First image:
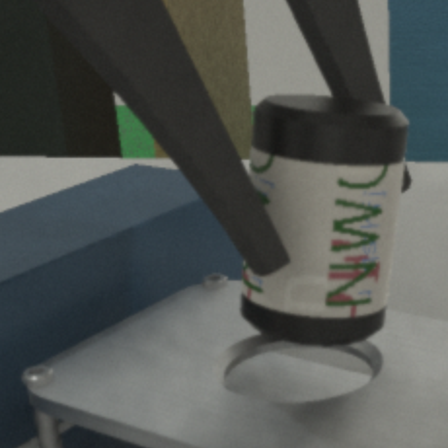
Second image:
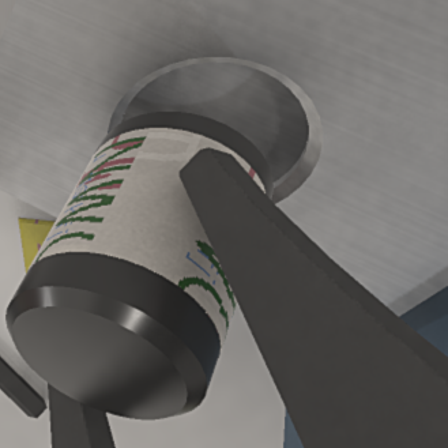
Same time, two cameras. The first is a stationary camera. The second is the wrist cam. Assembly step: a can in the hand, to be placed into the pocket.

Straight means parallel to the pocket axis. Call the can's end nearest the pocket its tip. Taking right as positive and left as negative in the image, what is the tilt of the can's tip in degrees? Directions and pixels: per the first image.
-8°

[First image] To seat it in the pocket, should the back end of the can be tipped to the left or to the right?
left

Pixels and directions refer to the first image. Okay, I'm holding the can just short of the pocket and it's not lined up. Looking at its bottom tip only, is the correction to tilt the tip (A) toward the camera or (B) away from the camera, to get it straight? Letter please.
B

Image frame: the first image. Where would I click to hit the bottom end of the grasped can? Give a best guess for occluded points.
[311, 324]

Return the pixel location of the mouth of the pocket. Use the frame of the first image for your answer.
[298, 362]

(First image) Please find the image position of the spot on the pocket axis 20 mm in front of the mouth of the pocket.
[292, 273]

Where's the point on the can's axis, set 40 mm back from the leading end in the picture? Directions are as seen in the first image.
[330, 129]

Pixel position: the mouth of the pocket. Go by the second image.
[206, 144]

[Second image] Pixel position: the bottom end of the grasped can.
[181, 172]

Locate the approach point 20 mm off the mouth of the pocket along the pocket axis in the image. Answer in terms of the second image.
[192, 210]

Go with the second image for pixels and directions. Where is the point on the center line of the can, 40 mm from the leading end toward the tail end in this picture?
[104, 340]

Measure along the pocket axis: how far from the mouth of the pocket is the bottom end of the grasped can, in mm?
9 mm

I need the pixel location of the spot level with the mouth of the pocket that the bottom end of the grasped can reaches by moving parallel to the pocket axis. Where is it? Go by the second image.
[187, 146]

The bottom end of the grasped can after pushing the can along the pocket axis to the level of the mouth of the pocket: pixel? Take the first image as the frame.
[313, 361]

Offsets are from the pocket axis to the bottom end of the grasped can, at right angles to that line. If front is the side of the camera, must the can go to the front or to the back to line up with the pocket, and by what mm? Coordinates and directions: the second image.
To the front, 1 mm.

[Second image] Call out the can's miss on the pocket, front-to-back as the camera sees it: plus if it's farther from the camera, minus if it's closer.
+1 mm
